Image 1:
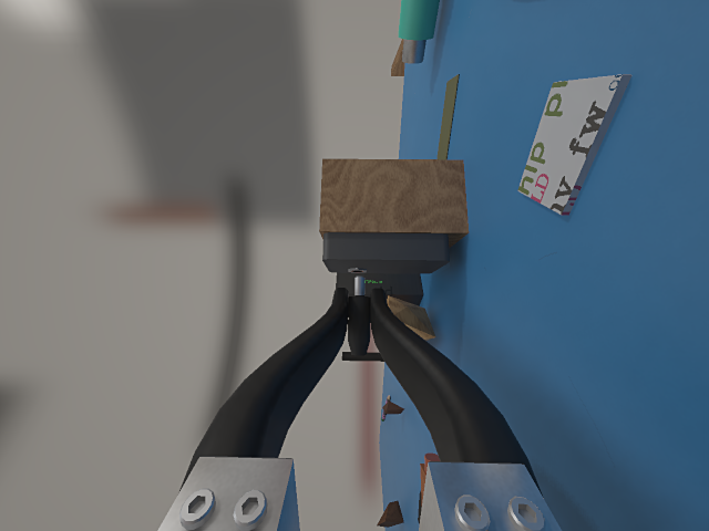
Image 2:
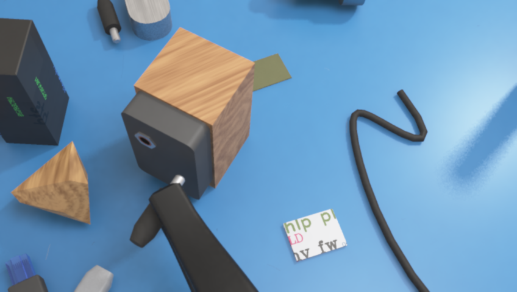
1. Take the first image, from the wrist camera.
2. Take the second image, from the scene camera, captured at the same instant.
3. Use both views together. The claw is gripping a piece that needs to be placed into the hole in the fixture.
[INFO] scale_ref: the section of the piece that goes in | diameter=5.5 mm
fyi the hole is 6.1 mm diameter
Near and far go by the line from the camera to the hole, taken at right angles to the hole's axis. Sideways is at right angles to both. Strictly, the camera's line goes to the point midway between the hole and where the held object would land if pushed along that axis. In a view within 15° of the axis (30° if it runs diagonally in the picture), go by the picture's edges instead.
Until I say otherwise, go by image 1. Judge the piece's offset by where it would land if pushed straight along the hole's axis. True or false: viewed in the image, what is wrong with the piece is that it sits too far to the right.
True
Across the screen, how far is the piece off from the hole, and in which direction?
1.4 mm to the right
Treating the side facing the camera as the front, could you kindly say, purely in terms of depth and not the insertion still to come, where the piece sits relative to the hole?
In front of it
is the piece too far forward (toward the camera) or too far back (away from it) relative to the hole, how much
too far forward, 26.7 mm
